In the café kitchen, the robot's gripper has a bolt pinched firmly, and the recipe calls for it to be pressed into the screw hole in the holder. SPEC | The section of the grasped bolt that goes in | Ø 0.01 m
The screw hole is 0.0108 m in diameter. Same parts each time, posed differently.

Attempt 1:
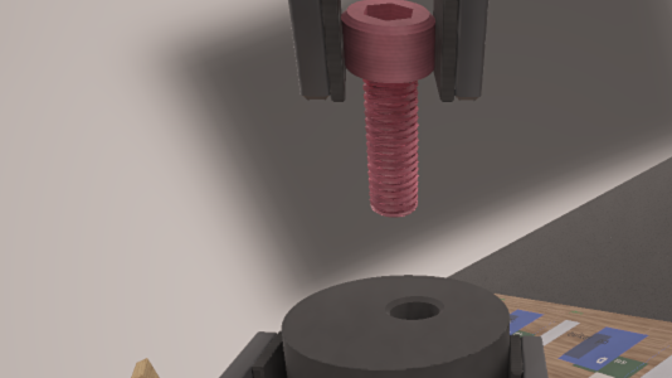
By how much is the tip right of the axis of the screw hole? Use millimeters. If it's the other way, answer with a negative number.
-3.4
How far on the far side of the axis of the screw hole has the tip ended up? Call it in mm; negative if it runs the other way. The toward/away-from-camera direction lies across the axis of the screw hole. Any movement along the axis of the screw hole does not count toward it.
4.0
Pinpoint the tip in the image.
(394, 204)

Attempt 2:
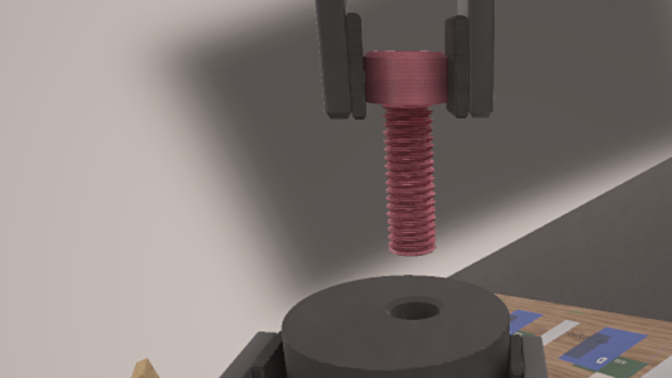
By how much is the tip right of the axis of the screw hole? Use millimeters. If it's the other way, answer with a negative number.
0.0
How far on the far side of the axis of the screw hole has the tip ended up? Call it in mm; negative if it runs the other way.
0.0
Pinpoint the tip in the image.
(412, 249)

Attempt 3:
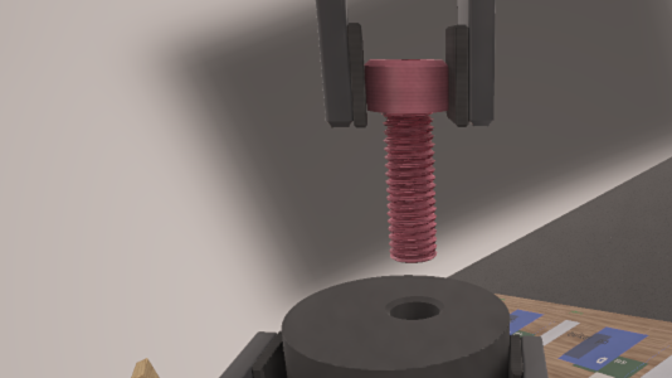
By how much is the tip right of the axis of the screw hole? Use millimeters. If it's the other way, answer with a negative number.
0.1
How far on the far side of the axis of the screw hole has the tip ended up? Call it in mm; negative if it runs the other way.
-0.1
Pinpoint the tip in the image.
(413, 256)

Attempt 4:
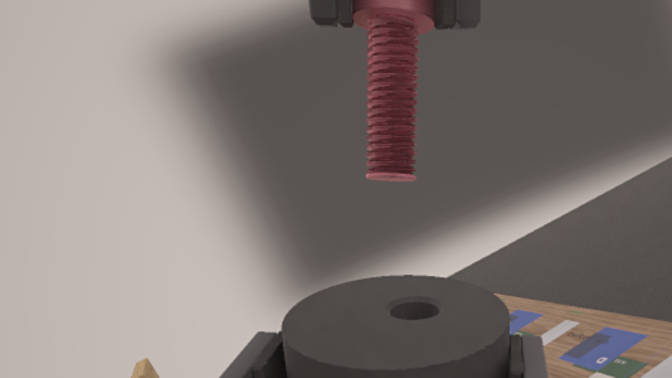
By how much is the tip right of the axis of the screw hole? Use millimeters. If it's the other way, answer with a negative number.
-3.7
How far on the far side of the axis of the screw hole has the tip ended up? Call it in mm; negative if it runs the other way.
-2.1
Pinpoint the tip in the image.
(391, 179)

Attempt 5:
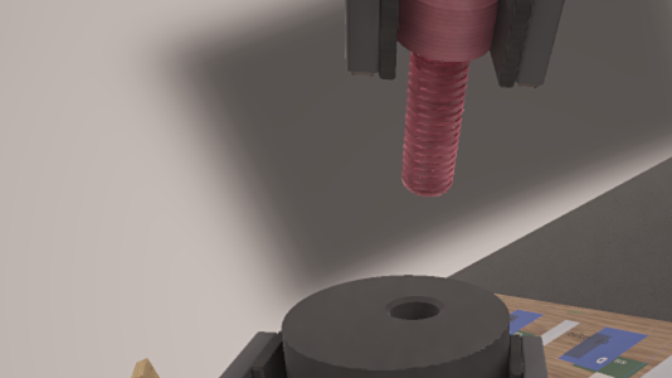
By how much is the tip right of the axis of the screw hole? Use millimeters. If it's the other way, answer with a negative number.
3.3
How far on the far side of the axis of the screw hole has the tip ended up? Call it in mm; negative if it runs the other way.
-3.8
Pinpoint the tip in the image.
(426, 181)
